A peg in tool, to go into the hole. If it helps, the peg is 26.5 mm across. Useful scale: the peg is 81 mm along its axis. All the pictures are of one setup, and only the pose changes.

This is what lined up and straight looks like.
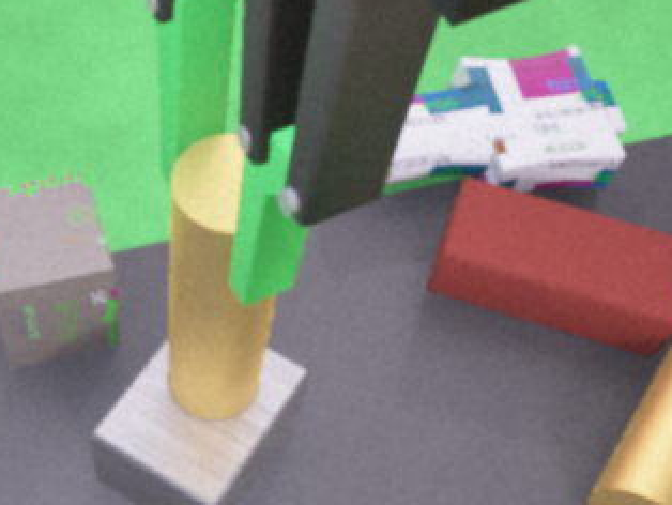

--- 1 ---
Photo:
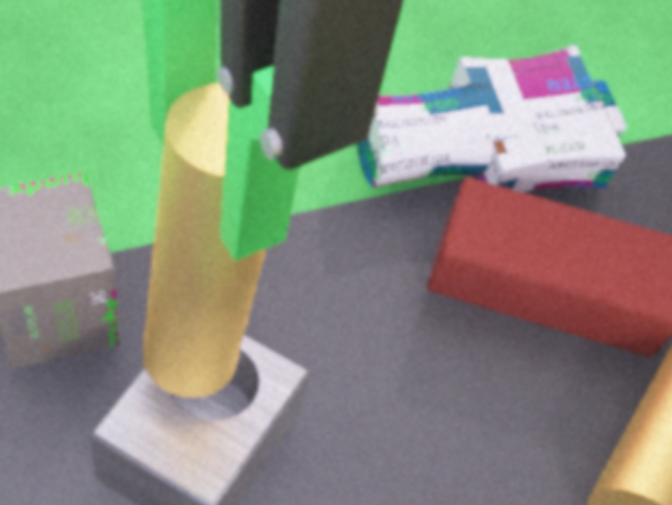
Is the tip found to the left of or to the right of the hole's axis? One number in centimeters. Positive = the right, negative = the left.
-0.73
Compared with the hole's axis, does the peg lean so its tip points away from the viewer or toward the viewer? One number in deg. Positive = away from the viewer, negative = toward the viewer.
-4
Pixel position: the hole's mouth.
(213, 379)
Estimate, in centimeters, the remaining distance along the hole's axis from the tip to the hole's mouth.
0.86 cm

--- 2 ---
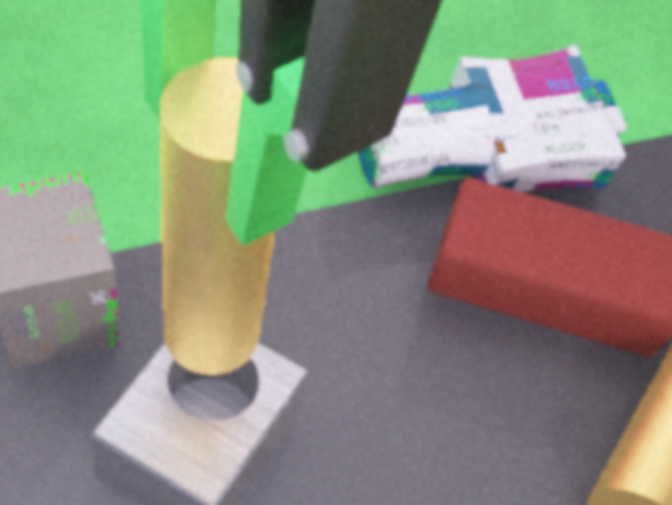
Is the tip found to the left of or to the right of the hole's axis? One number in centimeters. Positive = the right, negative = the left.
-0.19
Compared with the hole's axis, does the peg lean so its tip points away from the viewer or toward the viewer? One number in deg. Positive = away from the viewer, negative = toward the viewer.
+1
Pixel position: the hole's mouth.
(213, 379)
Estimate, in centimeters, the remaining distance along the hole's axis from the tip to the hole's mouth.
1.51 cm

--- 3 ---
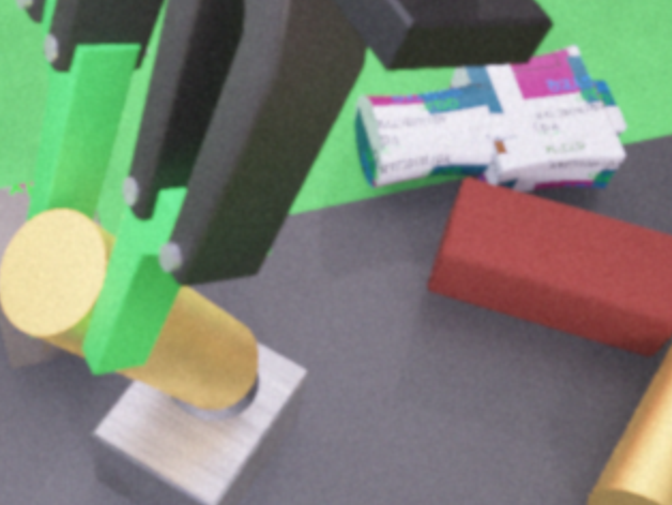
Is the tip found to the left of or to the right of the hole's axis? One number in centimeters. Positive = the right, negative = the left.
+0.02
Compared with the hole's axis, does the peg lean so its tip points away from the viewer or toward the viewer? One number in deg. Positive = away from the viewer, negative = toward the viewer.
+20
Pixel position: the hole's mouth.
(213, 379)
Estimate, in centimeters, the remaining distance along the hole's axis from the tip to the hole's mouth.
0.85 cm

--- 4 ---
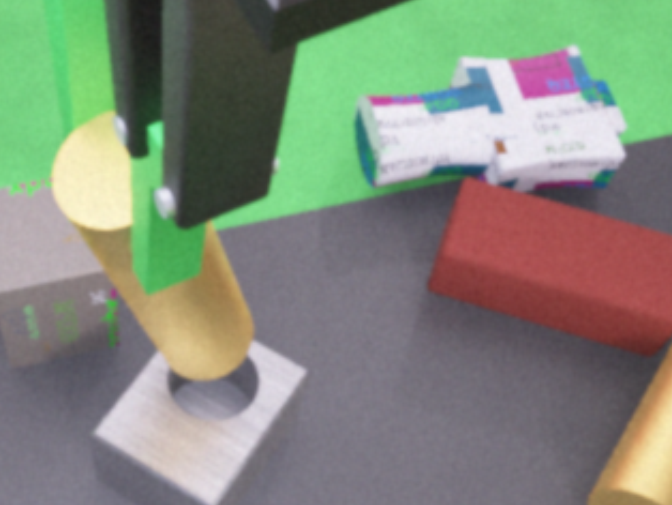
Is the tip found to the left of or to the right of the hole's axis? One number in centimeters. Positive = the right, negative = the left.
-0.31
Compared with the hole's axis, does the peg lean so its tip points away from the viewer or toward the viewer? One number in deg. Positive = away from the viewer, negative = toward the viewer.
+10
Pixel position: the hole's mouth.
(213, 379)
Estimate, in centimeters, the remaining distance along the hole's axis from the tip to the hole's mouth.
1.50 cm

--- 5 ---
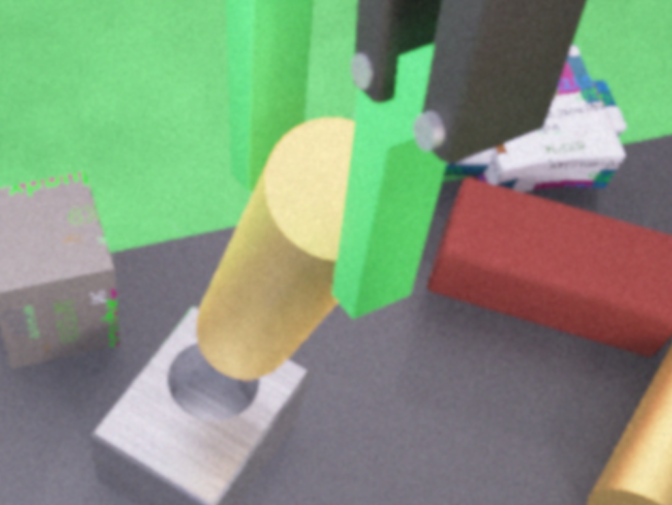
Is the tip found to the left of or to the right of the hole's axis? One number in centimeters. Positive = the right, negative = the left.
+0.70
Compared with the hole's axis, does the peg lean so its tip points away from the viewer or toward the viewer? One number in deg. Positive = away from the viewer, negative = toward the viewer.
+15
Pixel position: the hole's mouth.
(213, 379)
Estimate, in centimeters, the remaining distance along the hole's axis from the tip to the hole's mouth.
2.95 cm

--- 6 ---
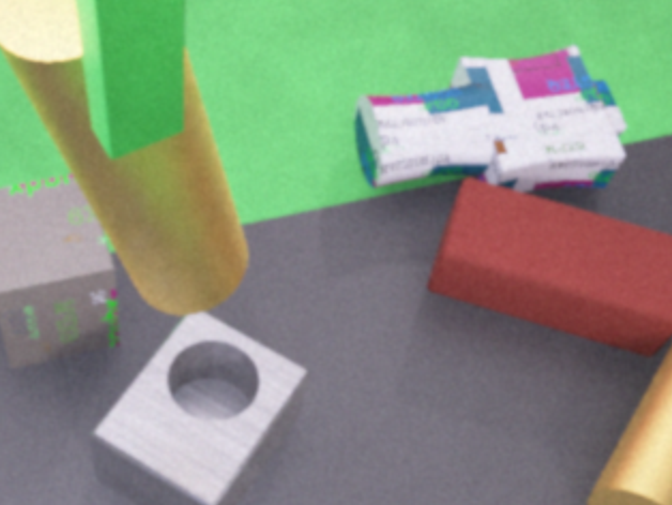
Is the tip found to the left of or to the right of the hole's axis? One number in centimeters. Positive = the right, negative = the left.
-0.83
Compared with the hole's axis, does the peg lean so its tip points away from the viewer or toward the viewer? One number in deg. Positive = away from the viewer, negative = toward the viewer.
+9
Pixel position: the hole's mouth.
(213, 379)
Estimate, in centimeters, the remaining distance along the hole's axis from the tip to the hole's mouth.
6.47 cm

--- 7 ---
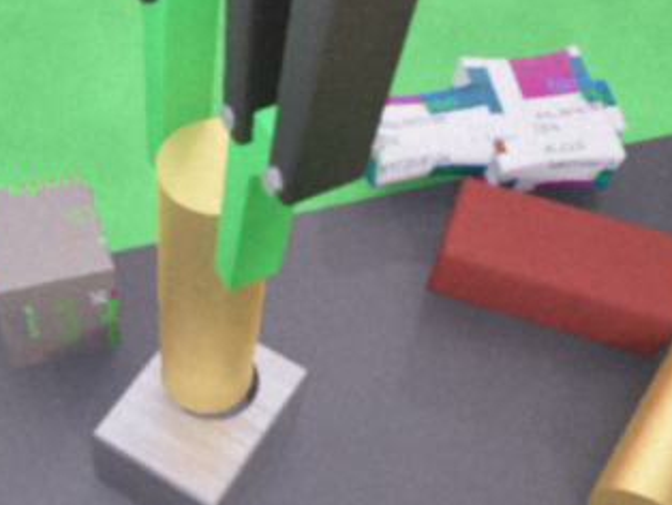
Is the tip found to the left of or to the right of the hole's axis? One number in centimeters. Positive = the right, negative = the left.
-0.23
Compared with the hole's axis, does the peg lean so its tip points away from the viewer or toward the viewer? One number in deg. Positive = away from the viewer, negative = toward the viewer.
-1
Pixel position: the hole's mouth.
(213, 379)
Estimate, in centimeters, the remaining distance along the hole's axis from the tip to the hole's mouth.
0.13 cm
